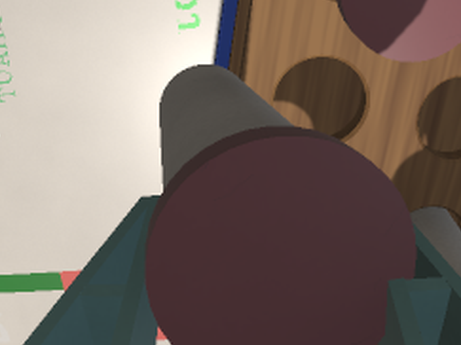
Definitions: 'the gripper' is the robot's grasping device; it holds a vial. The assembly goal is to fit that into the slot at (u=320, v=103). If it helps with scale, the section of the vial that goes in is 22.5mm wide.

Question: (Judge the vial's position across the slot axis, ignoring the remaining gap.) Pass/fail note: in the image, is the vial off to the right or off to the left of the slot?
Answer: Off to the left
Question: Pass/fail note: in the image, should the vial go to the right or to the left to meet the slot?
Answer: To the right
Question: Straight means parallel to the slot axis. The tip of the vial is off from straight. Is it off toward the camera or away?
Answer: away
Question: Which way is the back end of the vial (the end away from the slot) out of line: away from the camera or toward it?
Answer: Toward it
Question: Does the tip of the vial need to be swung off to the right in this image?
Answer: Yes.
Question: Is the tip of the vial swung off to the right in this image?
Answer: No.
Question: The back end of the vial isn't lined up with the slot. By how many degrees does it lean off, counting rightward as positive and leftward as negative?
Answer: +7°
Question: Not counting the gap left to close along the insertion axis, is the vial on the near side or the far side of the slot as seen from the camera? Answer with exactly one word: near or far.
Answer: near
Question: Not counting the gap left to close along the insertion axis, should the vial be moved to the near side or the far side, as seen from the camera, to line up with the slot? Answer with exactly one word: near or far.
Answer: far
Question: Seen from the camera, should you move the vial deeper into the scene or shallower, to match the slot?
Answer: Deeper
